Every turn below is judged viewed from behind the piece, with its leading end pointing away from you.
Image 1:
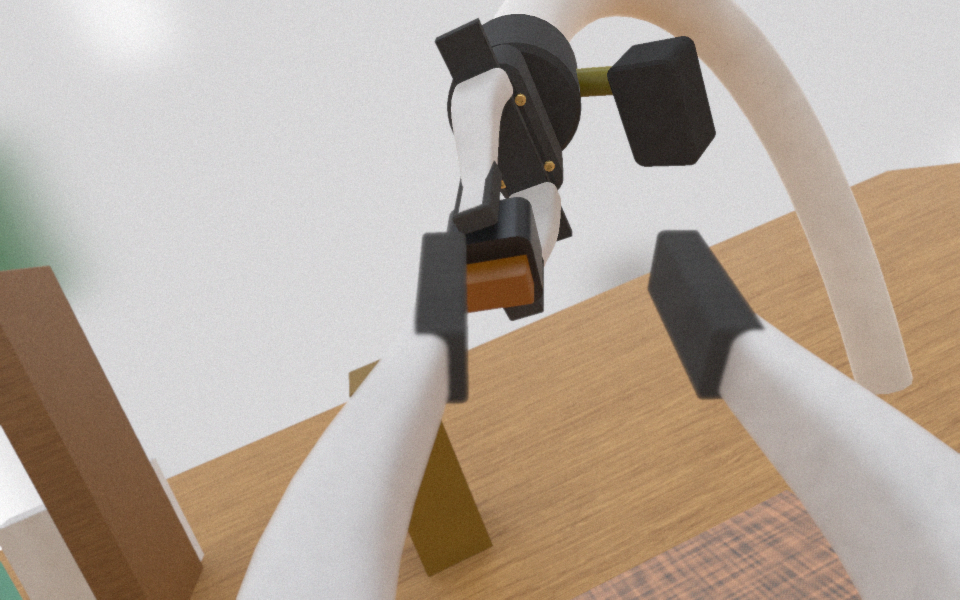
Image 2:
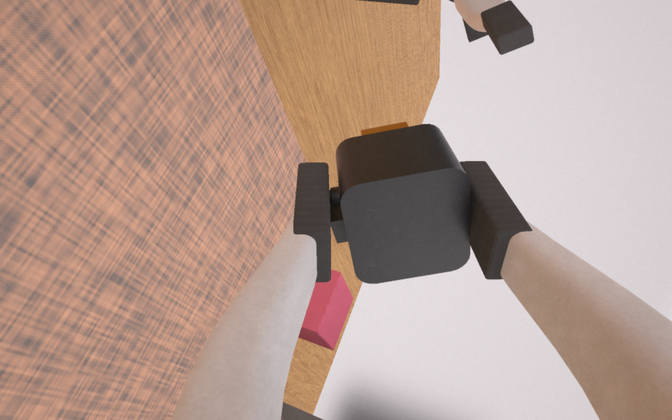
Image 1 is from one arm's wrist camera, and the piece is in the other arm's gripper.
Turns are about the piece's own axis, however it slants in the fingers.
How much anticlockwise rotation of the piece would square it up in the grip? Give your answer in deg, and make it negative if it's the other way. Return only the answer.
-11

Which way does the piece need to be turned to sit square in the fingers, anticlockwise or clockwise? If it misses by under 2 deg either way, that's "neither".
clockwise

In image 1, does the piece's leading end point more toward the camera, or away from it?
toward
